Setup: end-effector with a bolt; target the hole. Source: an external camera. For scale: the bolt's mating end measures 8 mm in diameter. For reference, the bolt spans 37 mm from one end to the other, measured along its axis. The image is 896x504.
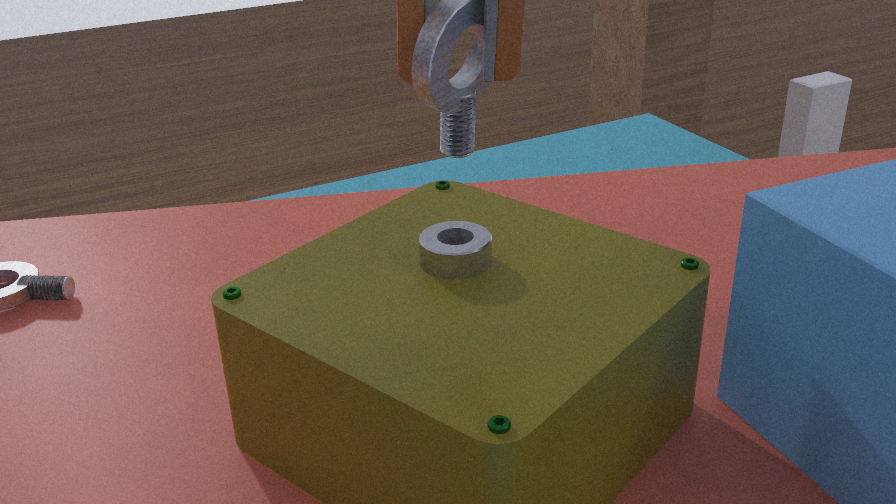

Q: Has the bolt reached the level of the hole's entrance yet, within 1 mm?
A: no
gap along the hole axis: 23.0 mm
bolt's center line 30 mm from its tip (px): (460, 28)

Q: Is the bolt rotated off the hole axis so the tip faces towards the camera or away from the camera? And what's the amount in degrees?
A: away, 12°

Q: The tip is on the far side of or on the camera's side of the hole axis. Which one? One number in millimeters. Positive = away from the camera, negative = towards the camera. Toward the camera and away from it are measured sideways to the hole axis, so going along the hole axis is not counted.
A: -1.3
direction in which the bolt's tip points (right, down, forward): [-0.02, 0.77, 0.64]
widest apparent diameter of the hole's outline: 37 px
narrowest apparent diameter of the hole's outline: 17 px
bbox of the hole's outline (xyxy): [436, 228, 473, 245]
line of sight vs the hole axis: 63°

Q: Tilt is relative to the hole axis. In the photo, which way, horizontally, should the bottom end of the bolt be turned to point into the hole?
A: Right
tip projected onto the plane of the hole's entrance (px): (459, 238)
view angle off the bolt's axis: 56°
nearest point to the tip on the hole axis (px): (453, 147)
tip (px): (457, 149)
